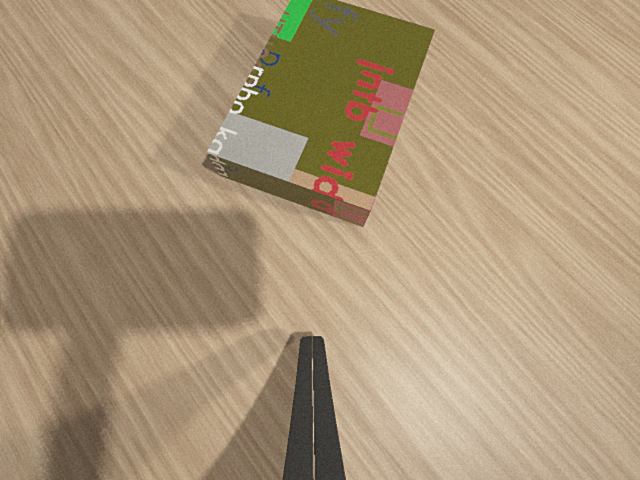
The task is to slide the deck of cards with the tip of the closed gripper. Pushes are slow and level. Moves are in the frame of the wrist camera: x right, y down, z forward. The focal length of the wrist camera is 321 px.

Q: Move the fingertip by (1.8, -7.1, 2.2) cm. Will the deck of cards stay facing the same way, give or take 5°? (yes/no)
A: no
